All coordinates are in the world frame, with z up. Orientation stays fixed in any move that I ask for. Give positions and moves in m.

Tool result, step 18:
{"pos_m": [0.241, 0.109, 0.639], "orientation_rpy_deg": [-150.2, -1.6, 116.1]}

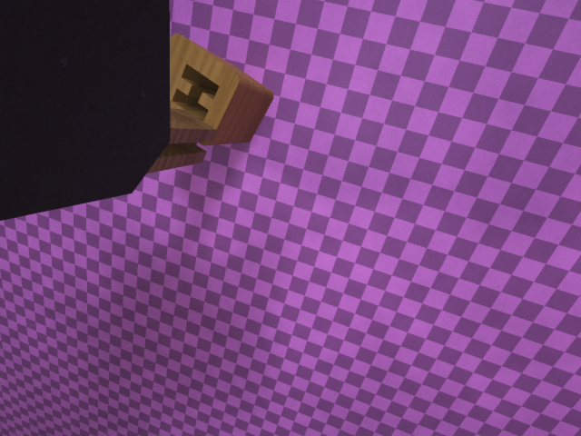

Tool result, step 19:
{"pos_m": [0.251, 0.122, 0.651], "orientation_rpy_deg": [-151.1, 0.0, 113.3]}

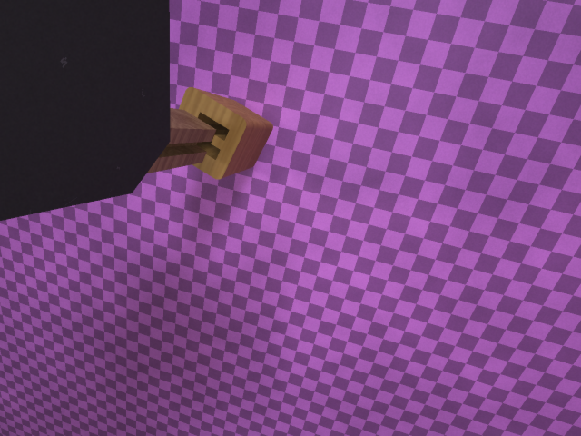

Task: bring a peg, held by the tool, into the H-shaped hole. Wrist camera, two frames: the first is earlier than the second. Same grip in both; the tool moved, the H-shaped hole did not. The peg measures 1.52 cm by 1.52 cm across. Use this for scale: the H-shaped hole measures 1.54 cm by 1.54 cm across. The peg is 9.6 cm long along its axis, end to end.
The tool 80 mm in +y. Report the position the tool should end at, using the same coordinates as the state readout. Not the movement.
[0.251, 0.202, 0.651]
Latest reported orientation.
[-151.1, 0.0, 113.3]
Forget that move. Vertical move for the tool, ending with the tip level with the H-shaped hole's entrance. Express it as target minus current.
[0.000, 0.000, -0.013]
